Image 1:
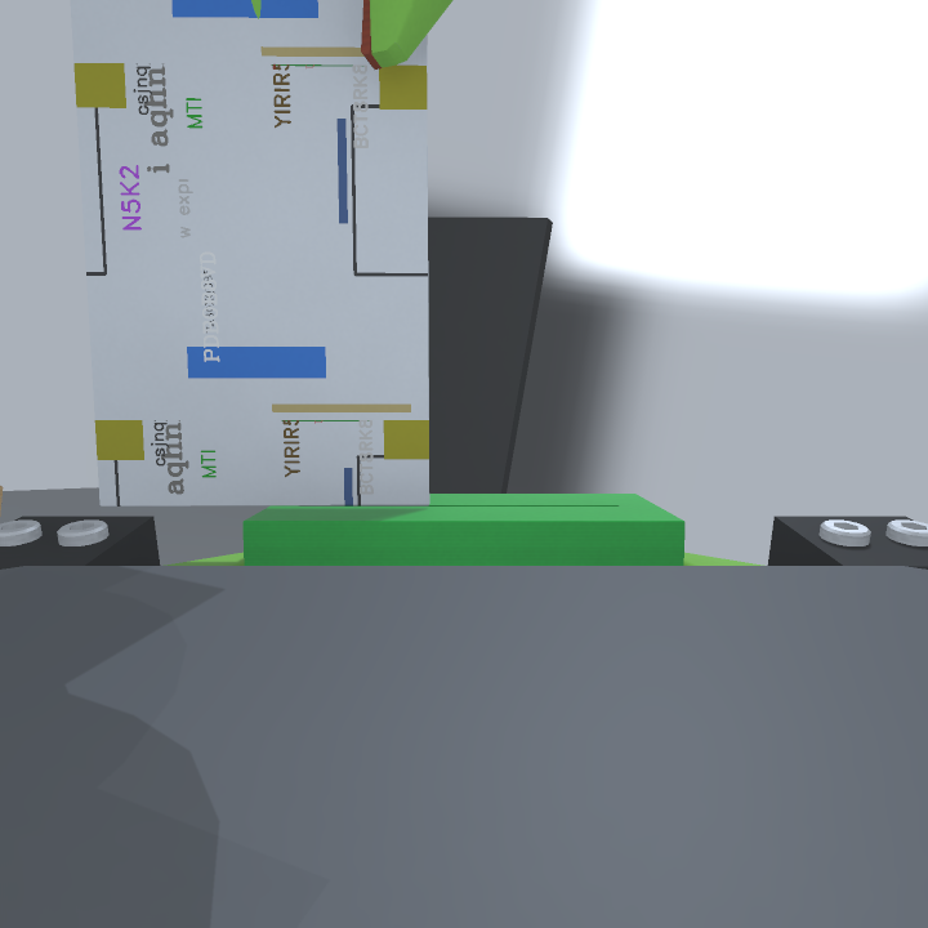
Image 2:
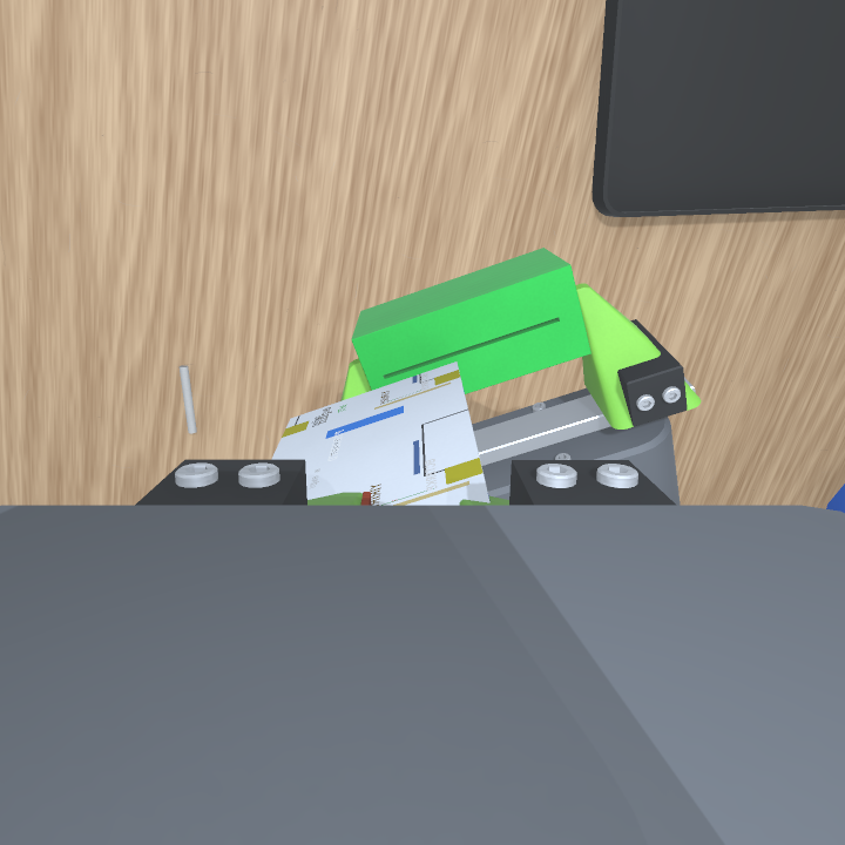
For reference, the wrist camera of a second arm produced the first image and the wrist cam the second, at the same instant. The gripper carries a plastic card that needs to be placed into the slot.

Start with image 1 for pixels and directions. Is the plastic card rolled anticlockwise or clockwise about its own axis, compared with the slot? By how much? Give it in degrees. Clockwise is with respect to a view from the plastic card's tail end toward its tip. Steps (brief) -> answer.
Across its tip, its midline runs from (109, 506) to (421, 505)
Matched to the slot, that would run from (111, 505) to (420, 505)
So it's rolled about 1° anticlockwise
So: 1 degree anticlockwise

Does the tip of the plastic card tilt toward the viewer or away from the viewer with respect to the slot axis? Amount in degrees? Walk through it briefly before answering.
Tip at (266, 505)
50 mm back along its center line: (255, 191)
If it were straight, that would be at (255, 191)
The difference has a component of 0.0 px toward the viewer
At about 2.26 px/mm, that's 0.0 / 2.26 = 0.0 mm
Its tail end leans asin(0.0 / 50) = 0° that way
So: 0 degrees

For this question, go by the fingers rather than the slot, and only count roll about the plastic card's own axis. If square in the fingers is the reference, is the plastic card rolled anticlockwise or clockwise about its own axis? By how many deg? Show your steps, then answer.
Across its tip, its midline runs from (109, 506) to (421, 505)
Square in the fingers, that would run from (145, 497) to (407, 515)
So it's rolled about 20° anticlockwise
So: 20 degrees anticlockwise

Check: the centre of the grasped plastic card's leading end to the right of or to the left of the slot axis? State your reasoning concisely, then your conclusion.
Tip at (266, 505), slot at (458, 505)
Gap along the axis ≈ 0.5 mm
Pushed straight in, it lands at (266, 508)
Its miss has a component of 192.8 px to the left
Scale that way ≈ 6.04 px/mm
Offset = 192.8 / 6.04 = 31.9 mm
So: left
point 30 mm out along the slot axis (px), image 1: (458, 326)
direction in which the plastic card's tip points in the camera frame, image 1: [0.00, 0.99, 0.10]
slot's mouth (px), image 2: (469, 348)
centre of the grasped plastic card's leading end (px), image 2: (372, 391)
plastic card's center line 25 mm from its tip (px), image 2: (367, 425)
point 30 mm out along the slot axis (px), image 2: (481, 383)
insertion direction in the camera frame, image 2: [-0.02, -0.41, 0.91]
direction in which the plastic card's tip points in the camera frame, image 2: [-0.02, -0.41, 0.91]
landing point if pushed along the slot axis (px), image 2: (372, 390)
